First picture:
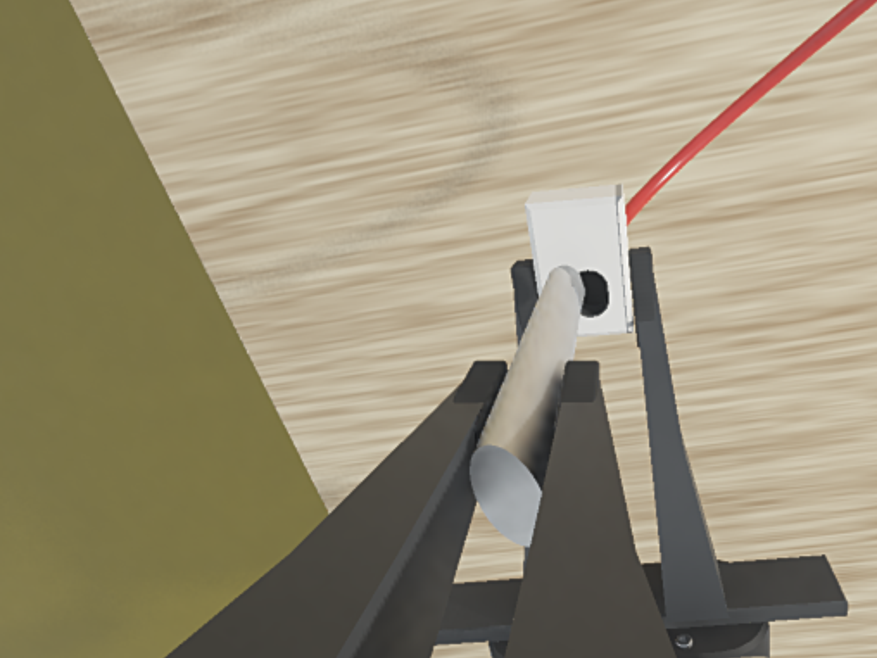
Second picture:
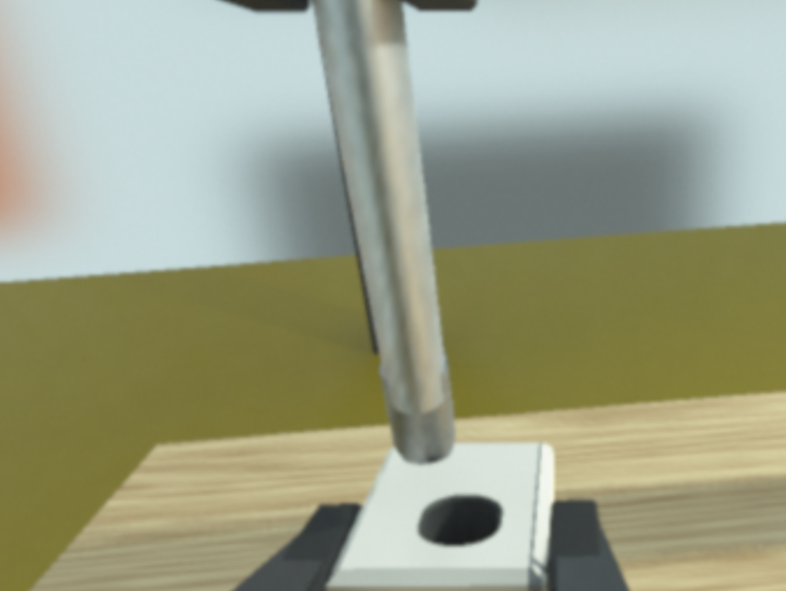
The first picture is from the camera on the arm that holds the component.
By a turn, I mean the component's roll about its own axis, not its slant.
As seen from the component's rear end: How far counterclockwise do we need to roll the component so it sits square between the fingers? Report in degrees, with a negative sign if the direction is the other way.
-15
